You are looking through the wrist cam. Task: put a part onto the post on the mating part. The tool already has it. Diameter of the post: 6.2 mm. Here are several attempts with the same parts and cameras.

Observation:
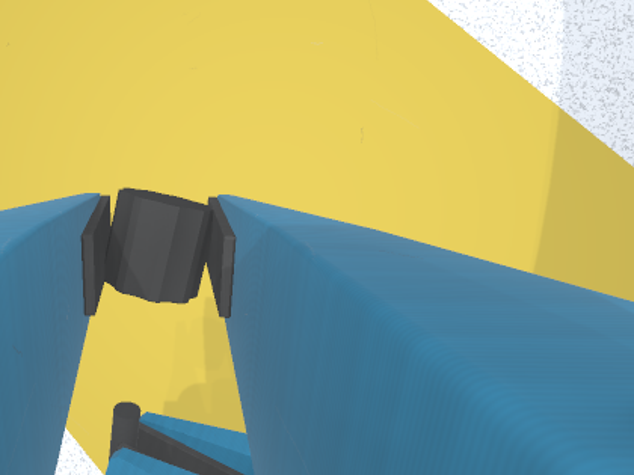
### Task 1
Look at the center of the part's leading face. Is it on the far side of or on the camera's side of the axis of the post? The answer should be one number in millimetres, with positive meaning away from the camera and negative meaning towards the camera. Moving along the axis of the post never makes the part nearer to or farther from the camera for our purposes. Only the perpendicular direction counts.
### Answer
5.4

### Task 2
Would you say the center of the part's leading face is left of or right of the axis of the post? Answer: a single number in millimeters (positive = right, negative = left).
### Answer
1.9

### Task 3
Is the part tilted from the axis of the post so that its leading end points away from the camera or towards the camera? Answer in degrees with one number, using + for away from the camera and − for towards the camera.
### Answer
-5

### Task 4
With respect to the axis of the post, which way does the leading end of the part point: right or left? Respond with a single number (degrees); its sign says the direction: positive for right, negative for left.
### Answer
-6

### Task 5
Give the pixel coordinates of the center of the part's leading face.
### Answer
(149, 285)

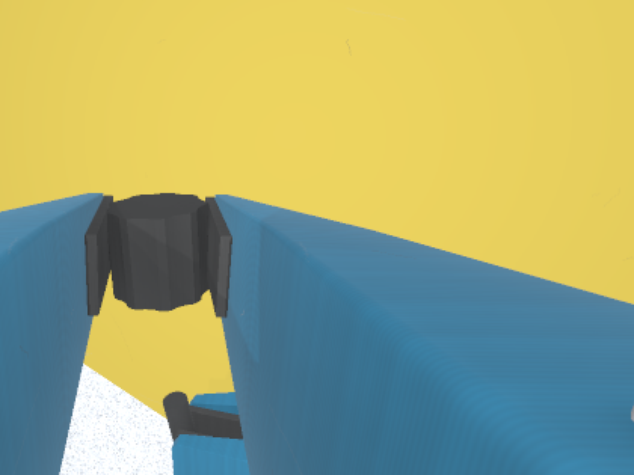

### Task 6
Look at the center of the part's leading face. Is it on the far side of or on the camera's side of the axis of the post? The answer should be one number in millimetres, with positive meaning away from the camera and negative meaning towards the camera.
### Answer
0.8

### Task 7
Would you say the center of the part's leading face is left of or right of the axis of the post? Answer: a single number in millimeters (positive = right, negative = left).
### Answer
3.5

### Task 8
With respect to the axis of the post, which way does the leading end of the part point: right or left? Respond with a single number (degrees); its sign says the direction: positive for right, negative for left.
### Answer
-9

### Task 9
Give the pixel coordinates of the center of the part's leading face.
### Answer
(161, 289)

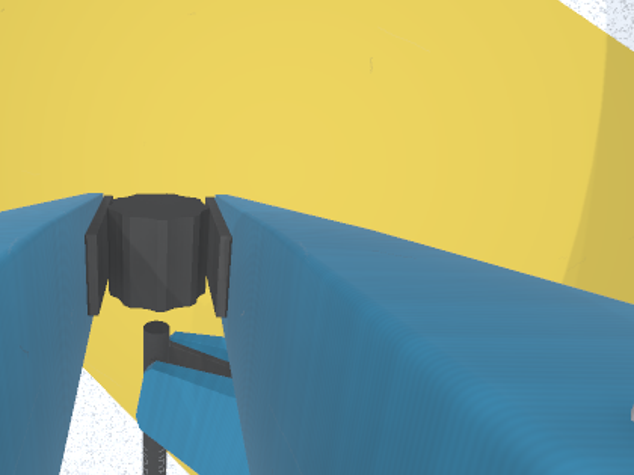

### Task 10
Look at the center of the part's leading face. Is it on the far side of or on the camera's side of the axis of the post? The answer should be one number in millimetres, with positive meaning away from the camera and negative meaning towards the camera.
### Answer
0.0

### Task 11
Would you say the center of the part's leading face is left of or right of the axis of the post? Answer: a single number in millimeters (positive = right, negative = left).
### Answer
0.0

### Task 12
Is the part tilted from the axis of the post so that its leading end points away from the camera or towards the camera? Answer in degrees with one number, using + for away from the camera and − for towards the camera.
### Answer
0

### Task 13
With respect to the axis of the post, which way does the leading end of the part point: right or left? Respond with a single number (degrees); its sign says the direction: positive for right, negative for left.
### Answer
0

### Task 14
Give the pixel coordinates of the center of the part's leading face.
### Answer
(157, 289)

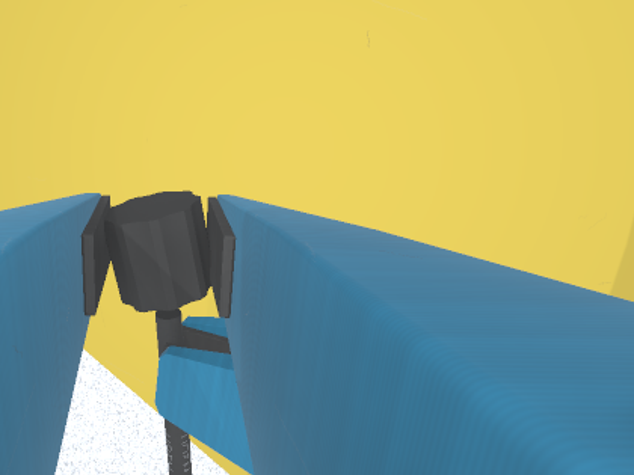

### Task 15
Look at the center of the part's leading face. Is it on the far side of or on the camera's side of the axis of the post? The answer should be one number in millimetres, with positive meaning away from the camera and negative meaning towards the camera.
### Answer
-1.1

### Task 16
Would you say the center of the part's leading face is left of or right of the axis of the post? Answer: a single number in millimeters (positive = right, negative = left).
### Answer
0.4

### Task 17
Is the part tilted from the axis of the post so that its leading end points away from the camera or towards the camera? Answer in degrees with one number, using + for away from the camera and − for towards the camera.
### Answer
0

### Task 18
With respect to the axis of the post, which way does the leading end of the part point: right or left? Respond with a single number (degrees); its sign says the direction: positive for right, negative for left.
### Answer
7

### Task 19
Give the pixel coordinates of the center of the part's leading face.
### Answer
(168, 288)

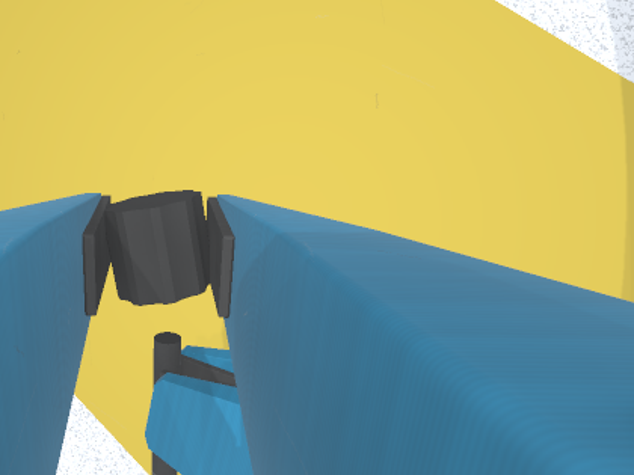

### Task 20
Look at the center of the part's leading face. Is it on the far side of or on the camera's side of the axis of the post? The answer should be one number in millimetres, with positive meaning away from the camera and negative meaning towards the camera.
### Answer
2.8

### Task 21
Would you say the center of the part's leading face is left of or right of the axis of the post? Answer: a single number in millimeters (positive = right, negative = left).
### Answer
-0.5

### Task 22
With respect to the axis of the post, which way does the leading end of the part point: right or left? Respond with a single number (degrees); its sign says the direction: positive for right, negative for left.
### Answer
11

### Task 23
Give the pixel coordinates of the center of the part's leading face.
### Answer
(166, 286)

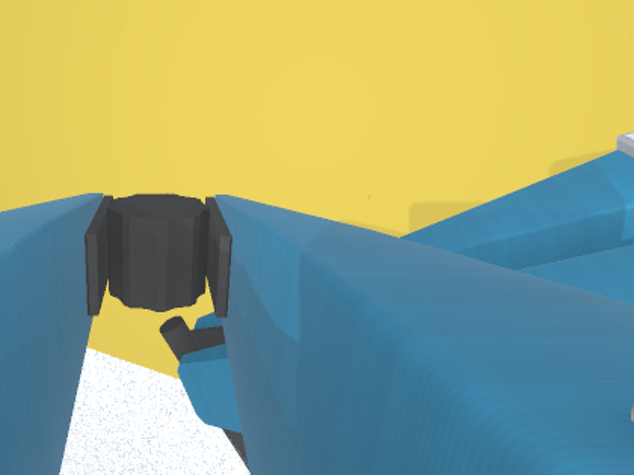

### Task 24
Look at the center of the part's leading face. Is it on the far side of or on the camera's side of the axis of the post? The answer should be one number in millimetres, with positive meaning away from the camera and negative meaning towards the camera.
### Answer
0.2

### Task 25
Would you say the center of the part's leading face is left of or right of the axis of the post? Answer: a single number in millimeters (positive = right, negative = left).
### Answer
1.6

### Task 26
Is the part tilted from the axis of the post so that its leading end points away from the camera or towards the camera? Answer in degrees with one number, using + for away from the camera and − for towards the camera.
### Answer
10

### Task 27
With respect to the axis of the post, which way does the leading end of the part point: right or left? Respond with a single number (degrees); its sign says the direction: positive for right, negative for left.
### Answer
-29

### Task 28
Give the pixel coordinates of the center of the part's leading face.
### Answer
(157, 289)

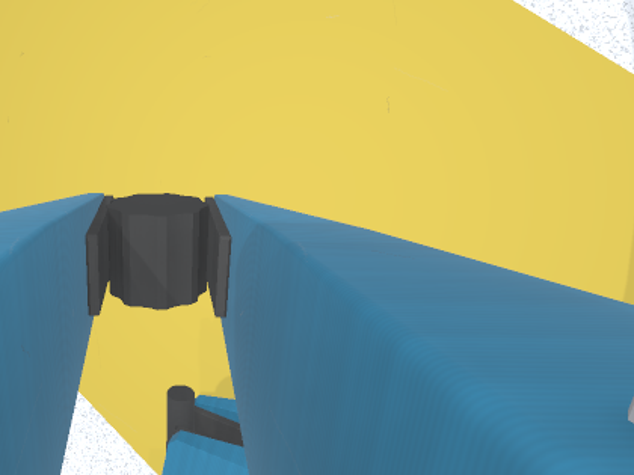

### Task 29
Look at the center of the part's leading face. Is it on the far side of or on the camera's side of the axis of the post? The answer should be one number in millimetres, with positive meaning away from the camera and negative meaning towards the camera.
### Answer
7.0

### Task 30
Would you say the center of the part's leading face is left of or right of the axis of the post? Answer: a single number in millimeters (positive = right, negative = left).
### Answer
-5.4

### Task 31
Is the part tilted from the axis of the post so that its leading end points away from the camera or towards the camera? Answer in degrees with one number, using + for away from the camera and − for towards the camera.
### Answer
2

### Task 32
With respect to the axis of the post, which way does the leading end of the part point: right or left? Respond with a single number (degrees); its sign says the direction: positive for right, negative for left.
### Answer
0

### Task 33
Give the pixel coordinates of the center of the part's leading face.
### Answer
(157, 289)

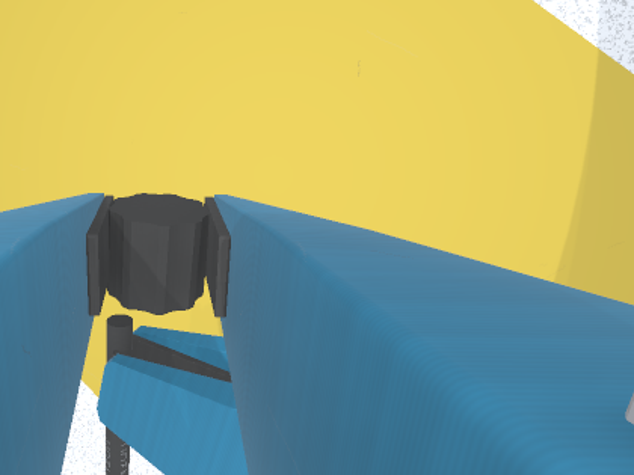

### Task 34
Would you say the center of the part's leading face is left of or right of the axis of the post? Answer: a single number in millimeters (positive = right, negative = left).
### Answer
7.9

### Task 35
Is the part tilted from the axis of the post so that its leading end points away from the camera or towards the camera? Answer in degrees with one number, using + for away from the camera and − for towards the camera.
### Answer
3

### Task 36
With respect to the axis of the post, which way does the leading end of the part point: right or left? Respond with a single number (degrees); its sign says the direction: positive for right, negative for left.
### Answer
-1

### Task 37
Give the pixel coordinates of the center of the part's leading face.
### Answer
(155, 290)
